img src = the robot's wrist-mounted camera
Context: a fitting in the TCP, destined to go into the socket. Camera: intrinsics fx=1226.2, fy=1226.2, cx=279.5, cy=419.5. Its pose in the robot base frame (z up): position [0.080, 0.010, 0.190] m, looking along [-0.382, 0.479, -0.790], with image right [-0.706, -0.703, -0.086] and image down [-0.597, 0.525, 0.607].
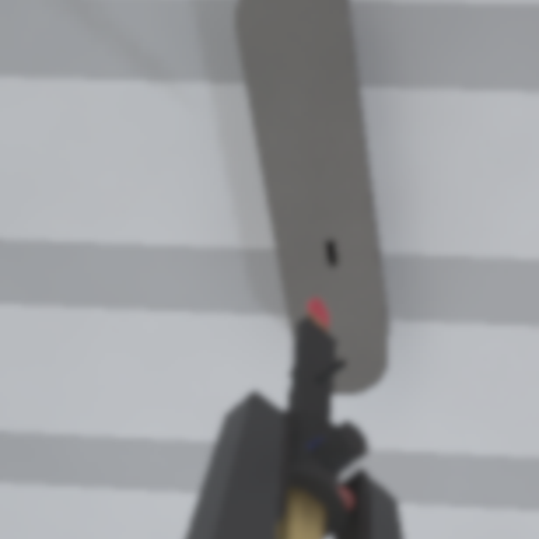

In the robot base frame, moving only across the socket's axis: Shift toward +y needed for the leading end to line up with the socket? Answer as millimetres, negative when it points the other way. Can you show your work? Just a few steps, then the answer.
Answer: Move to the right ≈ 1.1 mm, along [-0.76, -0.65, 0.00]
Move away from the viewer ≈ -0.2 mm, along [-0.65, 0.76, 0.00]
y: 1.1 × -0.65 + -0.2 × 0.76 = -0.9 mm
Final answer: -0.9
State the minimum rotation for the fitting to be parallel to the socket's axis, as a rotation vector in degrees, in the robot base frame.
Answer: [1, 2, 0]
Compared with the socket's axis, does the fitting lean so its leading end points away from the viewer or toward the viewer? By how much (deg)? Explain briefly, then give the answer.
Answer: Leading end at (319, 300)
50 mm back along its center line: (298, 524)
If it were straight, that would be at (295, 513)
The difference has a component of 11.0 px away from the viewer
At about 5.93 px/mm, that's 11.0 / 5.93 = 1.9 mm
Its rear end leans asin(1.9 / 50) = 2° that way, so its leading end points toward the viewer
Final answer: Toward, 2°
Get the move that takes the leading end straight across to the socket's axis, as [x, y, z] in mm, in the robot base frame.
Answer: [-0.7, -0.9, 0.0]
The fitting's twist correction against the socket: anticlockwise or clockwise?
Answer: The twist correction is clockwise.
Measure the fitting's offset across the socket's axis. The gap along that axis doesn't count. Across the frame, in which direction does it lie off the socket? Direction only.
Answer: left
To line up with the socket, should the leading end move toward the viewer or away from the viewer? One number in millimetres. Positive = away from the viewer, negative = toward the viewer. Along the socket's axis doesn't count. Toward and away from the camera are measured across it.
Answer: -0.2
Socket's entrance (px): (331, 253)
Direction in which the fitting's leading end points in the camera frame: [0.08, -0.64, 0.77]
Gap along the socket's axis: 14.7 mm
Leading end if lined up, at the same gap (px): (326, 300)
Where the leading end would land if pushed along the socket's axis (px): (324, 254)
